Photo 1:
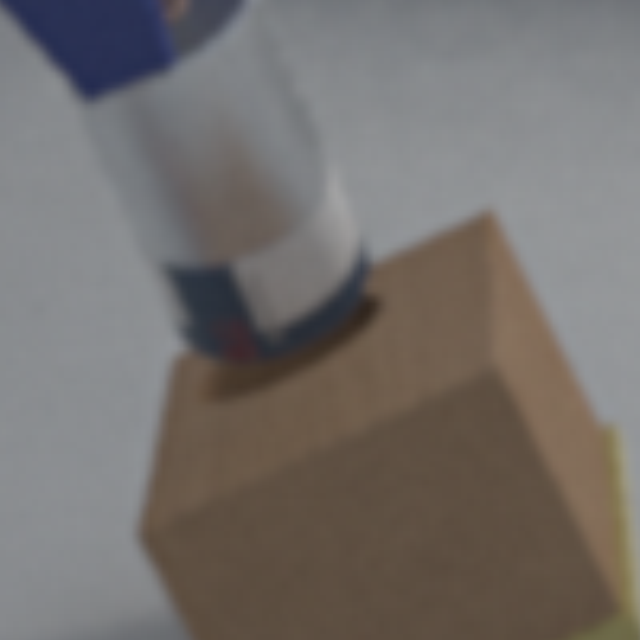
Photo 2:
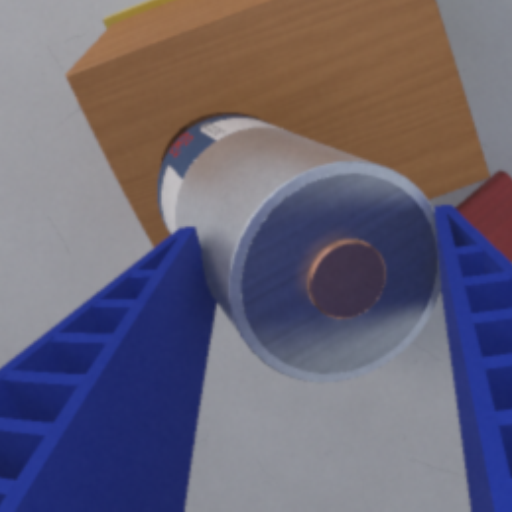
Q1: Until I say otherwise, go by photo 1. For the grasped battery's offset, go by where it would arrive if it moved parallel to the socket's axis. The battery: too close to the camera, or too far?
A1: Too close
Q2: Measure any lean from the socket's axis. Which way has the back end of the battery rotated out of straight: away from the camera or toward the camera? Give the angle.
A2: Toward the camera, 25°
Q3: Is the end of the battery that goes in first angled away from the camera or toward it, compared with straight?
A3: away
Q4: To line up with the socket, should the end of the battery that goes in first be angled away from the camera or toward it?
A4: toward
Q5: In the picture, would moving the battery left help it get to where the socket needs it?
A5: Yes
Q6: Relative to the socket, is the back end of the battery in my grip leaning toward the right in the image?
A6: Yes
